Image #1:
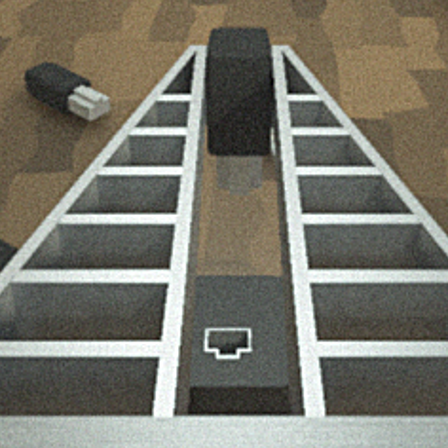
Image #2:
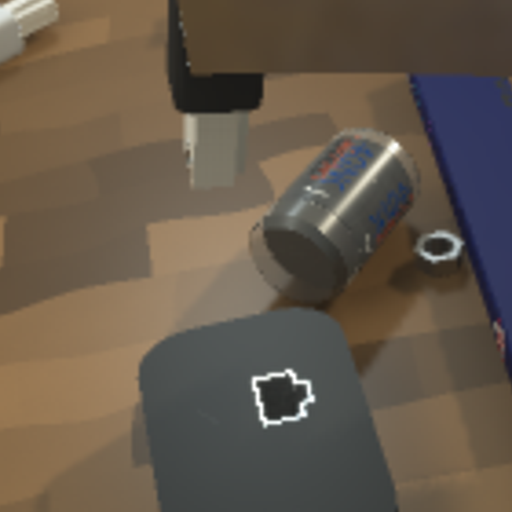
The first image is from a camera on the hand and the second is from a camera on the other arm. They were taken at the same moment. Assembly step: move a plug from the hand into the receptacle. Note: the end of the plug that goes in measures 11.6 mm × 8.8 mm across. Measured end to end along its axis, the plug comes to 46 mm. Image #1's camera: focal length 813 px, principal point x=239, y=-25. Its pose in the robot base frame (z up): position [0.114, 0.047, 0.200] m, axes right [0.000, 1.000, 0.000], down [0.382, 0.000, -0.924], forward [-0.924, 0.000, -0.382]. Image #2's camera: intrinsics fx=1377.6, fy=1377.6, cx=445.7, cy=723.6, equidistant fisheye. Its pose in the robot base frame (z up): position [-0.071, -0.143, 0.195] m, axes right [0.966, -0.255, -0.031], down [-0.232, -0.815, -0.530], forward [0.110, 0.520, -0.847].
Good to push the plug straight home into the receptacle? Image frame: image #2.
No. Tilt the plug's top 11° left, pivoting on its leading end. Shift the plug 5 mm right and 3 mm to the near side. Then push it straight in.
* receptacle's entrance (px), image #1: x=228, y=339
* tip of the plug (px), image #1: x=239, y=179
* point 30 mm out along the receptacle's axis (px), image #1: x=227, y=255
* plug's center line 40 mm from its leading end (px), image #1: x=239, y=61
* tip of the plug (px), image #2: x=208, y=168
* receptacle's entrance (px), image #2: x=278, y=397
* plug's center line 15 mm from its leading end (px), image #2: x=213, y=89
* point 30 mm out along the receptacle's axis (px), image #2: x=257, y=273
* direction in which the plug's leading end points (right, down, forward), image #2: [-0.15, 0.56, 0.81]
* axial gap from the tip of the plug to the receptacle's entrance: 51 mm
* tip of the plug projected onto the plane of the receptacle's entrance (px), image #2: x=250, y=391
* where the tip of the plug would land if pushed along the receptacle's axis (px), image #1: x=239, y=326
